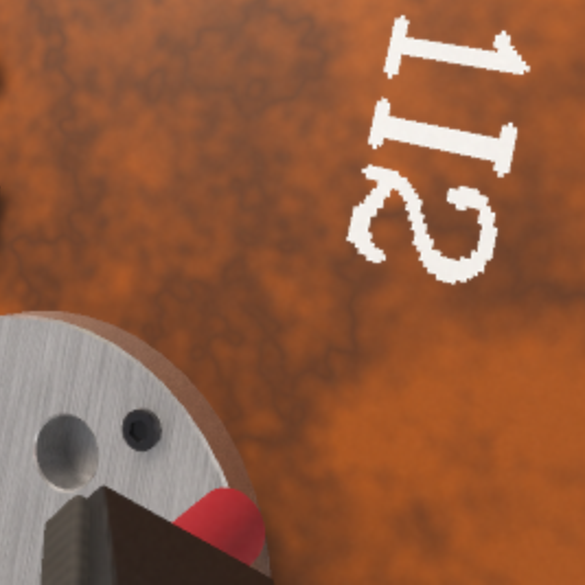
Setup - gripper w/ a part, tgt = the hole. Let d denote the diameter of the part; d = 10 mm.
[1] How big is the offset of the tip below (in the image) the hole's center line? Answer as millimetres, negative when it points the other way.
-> 3.1
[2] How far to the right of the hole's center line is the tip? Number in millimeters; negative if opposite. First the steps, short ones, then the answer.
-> Tip at (230, 525), hole at (65, 452)
Gap along the axis ≈ 16.2 mm
Pushed straight in, it lands at (259, 495)
Its miss has a component of 195.1 px to the right
Scale that way ≈ 5.77 px/mm
Offset = 195.1 / 5.77 = 33.8 mm
So: 33.8
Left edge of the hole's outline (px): (34, 449)
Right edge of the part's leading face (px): (262, 530)
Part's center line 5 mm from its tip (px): (219, 537)
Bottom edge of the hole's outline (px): (64, 490)
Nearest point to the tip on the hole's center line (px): (18, 475)
